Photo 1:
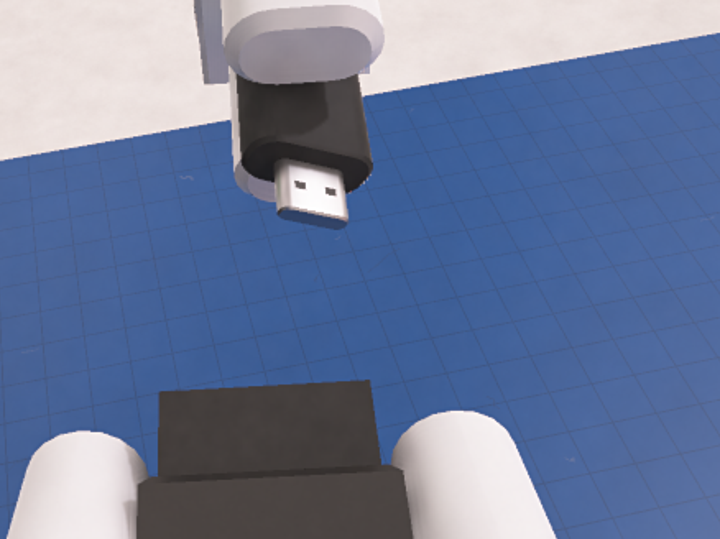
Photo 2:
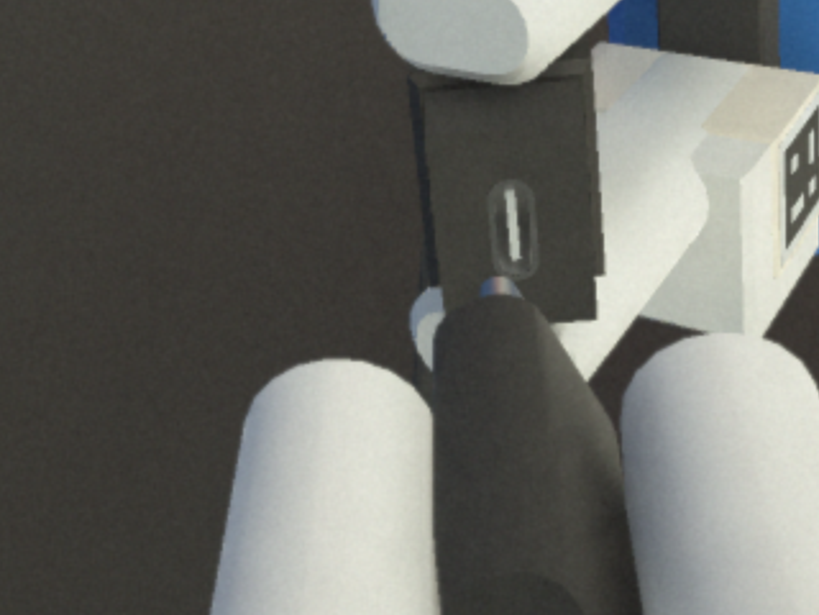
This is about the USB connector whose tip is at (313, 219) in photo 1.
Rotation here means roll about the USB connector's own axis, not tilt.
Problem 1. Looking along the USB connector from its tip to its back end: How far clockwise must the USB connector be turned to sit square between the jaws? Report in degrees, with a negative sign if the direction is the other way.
-24.4

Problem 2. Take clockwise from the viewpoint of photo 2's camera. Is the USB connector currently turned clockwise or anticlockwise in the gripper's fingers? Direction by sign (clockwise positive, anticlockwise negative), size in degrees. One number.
-24.4

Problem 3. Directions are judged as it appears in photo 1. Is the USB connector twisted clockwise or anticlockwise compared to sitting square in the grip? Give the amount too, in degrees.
clockwise, 24.4 deg

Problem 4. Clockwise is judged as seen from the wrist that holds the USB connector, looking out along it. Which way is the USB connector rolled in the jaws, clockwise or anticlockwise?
anticlockwise
